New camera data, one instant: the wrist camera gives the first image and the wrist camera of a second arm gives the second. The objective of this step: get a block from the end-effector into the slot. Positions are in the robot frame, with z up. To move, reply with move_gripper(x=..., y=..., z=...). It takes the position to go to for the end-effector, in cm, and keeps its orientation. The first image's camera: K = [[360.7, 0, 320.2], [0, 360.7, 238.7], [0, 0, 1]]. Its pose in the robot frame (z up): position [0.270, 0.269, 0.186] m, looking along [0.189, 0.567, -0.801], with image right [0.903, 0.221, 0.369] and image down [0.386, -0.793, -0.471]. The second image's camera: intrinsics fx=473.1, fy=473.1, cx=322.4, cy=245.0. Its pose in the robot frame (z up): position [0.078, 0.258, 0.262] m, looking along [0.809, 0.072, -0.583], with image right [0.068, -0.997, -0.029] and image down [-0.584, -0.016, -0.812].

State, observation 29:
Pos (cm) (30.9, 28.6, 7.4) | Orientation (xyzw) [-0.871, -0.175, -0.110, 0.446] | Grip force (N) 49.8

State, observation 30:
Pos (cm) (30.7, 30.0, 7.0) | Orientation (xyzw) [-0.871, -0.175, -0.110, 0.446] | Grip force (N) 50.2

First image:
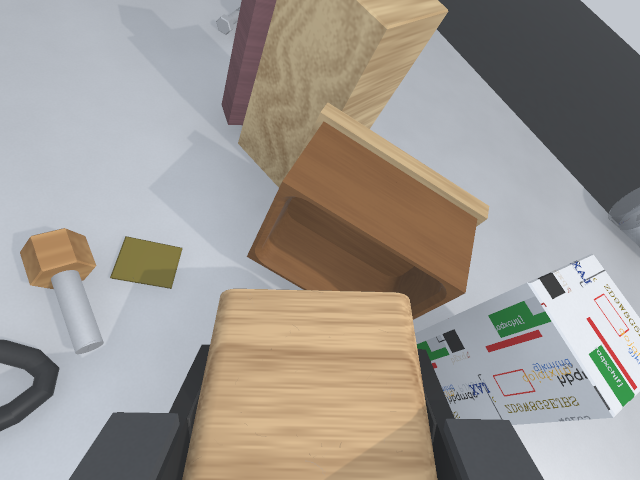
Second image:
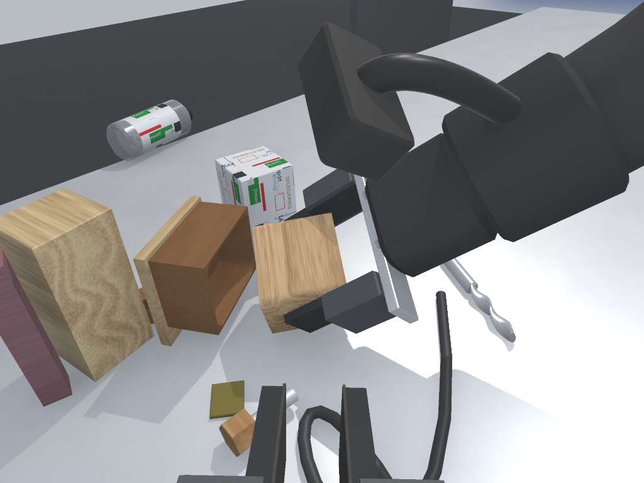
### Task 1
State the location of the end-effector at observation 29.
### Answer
(30.9, 28.6, 7.4)
